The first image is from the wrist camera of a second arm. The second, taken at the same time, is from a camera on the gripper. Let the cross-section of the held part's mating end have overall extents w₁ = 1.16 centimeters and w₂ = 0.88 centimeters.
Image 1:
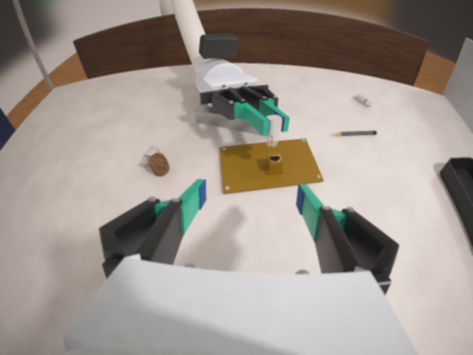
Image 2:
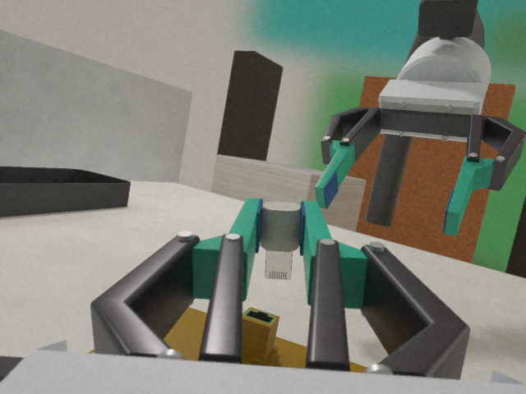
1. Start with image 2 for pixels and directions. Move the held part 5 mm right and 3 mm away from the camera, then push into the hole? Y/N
No. That move goes the wrong way. Swing the held part's top 7 degrees right and 10 degrees away from the camera, pivoting on its lower end. Twist it 17 degrees clockwise, as seen from its top. Move the held part 5 mm left and 3 mm away from the camera. Then guide it straight in.
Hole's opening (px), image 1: (275, 158)
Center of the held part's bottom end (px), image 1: (271, 144)
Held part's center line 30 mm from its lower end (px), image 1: (273, 120)
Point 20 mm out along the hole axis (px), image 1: (276, 146)
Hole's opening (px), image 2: (259, 316)
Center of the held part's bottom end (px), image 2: (278, 276)
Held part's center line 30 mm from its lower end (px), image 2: (281, 213)
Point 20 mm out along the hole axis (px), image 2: (267, 276)
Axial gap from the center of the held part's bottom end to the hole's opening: 22 mm
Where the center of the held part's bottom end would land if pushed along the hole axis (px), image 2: (269, 321)
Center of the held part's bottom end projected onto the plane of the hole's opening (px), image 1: (270, 157)
